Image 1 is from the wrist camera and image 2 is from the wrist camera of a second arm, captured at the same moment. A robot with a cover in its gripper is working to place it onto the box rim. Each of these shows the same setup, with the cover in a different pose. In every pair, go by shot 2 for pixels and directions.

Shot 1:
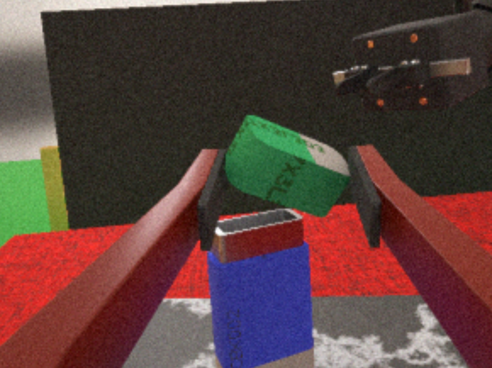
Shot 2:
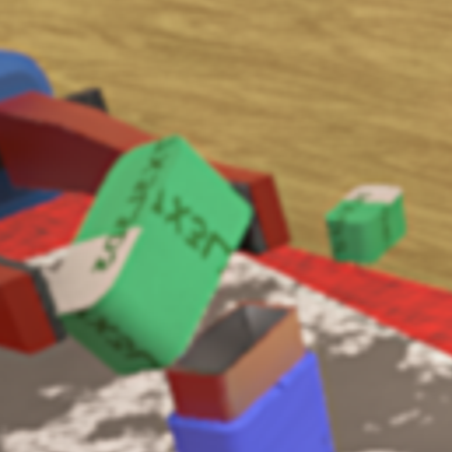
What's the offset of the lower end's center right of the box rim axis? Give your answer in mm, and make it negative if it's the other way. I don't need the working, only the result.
-6
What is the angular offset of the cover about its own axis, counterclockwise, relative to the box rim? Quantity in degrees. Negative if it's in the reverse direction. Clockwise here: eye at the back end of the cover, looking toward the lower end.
-7
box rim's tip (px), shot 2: [231, 336]
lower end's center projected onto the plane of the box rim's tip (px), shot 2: [198, 348]

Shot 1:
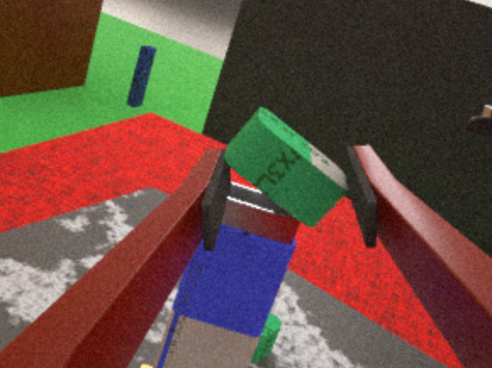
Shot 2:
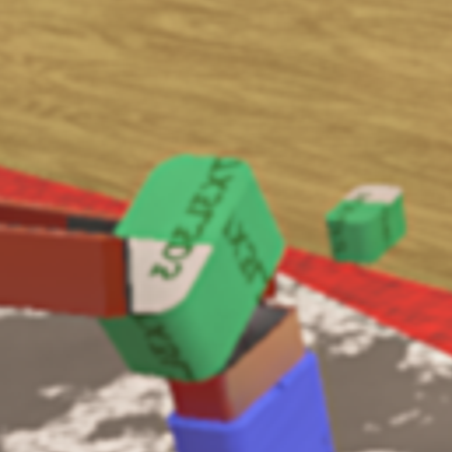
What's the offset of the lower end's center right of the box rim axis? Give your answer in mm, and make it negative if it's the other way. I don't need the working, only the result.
-3
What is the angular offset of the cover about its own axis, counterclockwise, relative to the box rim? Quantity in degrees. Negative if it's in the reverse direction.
0
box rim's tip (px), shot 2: [231, 336]
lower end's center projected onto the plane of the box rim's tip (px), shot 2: [215, 339]

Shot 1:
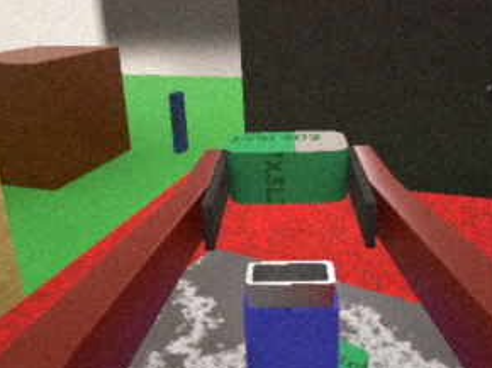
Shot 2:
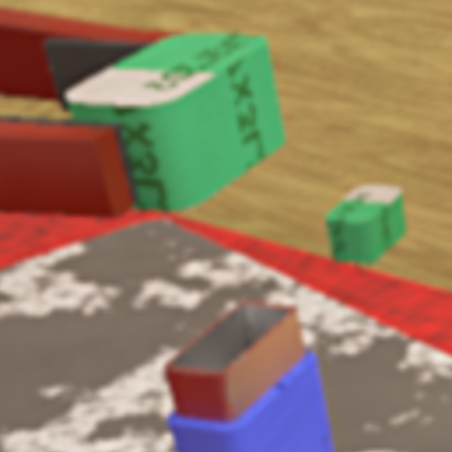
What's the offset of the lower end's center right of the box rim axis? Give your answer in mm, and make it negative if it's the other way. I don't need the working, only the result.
0
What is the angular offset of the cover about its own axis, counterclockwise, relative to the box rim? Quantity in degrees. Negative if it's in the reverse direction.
0
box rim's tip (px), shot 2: [231, 336]
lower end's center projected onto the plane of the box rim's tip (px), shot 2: [231, 336]

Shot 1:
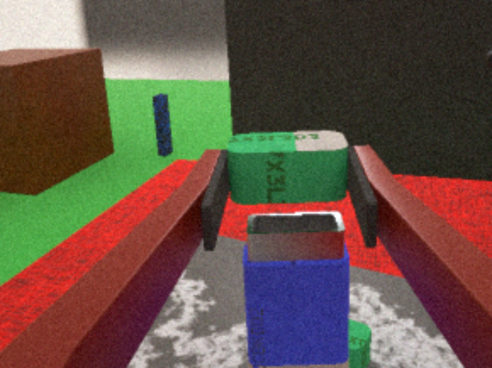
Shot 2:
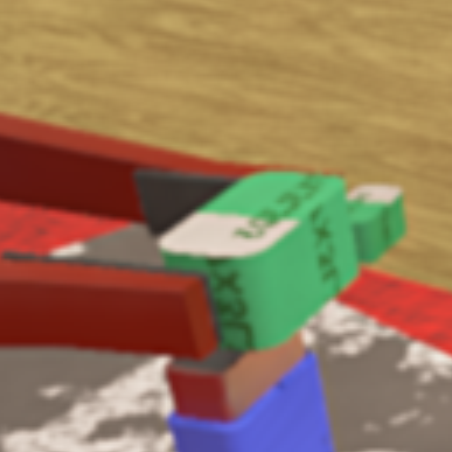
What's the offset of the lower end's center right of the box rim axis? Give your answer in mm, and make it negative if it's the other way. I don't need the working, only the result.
8
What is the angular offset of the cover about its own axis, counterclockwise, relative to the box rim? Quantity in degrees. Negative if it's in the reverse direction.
0
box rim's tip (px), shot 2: [231, 336]
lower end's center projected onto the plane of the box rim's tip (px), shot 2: [281, 338]

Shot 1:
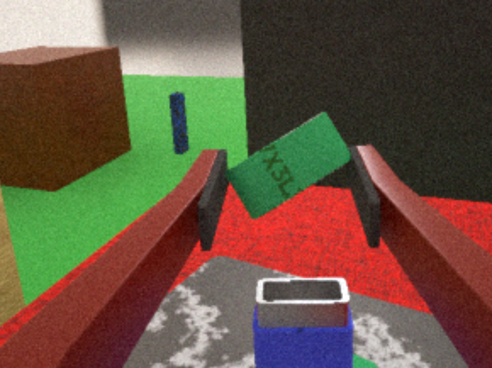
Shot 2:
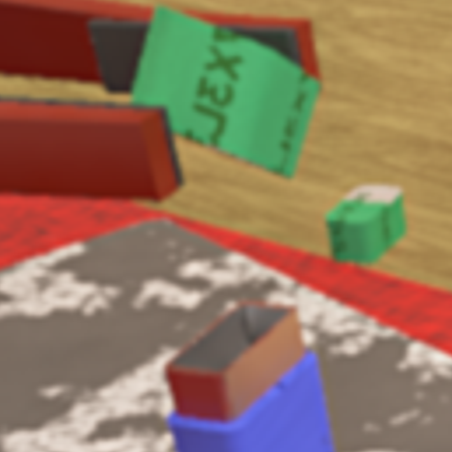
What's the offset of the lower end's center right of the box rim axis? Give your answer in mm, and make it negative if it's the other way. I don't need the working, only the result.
4
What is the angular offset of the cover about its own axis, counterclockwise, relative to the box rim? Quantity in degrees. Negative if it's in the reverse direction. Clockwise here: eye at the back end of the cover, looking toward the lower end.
12
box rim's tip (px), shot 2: [231, 336]
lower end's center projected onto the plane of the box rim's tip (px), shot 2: [255, 340]
